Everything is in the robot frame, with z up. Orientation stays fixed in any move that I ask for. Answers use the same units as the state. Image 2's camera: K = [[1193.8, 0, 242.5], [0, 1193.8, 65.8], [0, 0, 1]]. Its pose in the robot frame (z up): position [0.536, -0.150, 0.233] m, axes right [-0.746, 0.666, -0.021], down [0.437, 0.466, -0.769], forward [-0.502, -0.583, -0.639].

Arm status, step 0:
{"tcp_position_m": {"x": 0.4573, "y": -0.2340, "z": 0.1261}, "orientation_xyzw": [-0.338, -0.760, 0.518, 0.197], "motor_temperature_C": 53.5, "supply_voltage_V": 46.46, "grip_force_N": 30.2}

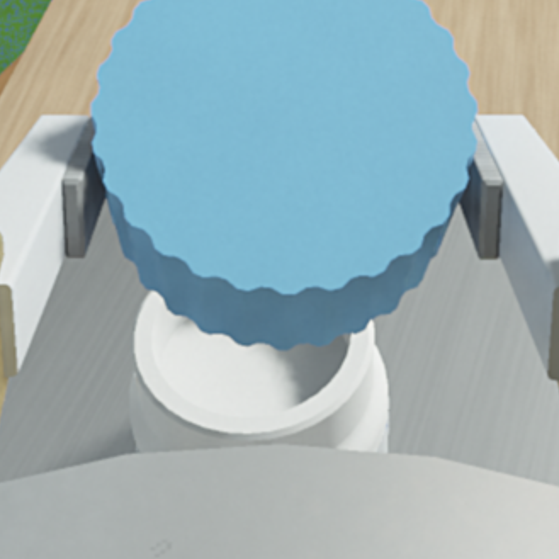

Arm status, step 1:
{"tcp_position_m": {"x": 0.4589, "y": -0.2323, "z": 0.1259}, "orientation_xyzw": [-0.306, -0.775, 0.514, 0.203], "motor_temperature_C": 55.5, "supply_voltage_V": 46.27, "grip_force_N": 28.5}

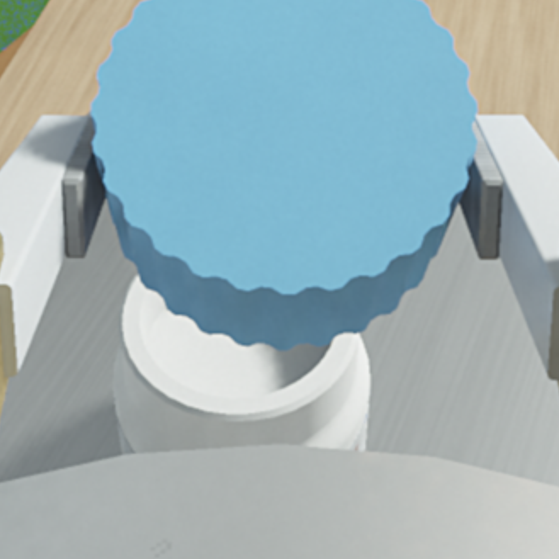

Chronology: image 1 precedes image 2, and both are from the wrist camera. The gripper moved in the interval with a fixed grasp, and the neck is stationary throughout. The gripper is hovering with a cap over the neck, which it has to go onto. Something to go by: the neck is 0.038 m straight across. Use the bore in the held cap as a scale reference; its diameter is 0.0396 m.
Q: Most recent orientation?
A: [-0.306, -0.775, 0.514, 0.203]
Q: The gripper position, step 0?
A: {"x": 0.4573, "y": -0.2340, "z": 0.1261}
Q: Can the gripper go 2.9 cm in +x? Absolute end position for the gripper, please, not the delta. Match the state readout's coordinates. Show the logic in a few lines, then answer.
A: Now at {"x": 0.4589, "y": -0.2323, "z": 0.1259}
Move by {"x": 0.0290, "y": 0.0000, "z": 0.0000}
x: 0.4589 + 0.0290 = 0.4879
y: -0.2323 + 0.0000 = -0.2323
z: 0.1259 + 0.0000 = 0.1259
Answer: {"x": 0.4879, "y": -0.2323, "z": 0.1259}
